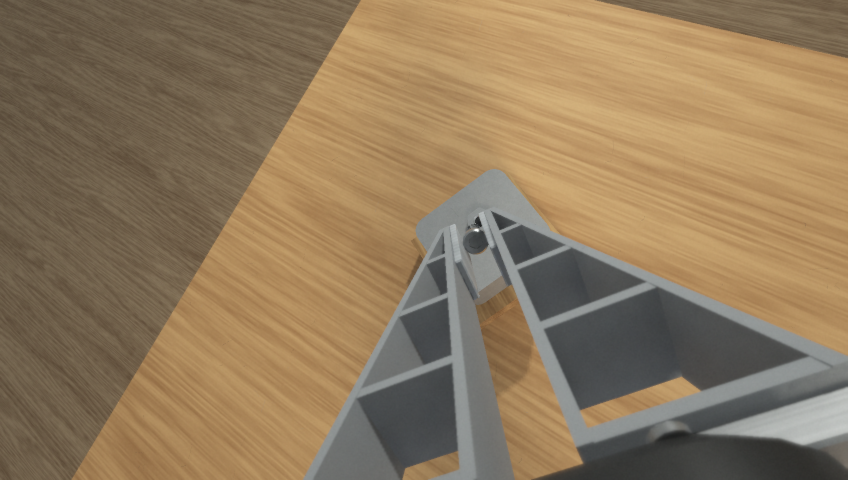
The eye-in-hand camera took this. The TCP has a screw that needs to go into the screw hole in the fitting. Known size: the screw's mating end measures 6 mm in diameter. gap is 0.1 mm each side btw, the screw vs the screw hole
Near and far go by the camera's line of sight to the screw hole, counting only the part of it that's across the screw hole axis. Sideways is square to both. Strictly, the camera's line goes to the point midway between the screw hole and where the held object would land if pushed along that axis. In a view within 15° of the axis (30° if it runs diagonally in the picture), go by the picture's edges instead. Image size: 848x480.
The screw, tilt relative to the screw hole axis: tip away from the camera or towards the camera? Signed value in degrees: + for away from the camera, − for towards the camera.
+25.8
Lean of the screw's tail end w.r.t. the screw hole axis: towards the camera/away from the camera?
towards
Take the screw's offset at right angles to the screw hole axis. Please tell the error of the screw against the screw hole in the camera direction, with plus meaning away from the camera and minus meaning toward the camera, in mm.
-17.0 mm
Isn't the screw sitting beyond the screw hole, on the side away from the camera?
No
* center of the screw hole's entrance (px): [480, 220]
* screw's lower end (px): [473, 230]
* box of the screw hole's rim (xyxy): [474, 215, 486, 226]
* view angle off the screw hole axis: 18.8°
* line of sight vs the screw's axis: 8.2°
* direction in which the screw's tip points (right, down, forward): [0.10, -0.16, 0.98]
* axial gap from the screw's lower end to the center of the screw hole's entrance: 43.5 mm
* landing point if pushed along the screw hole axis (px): [487, 251]
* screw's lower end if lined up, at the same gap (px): [465, 192]
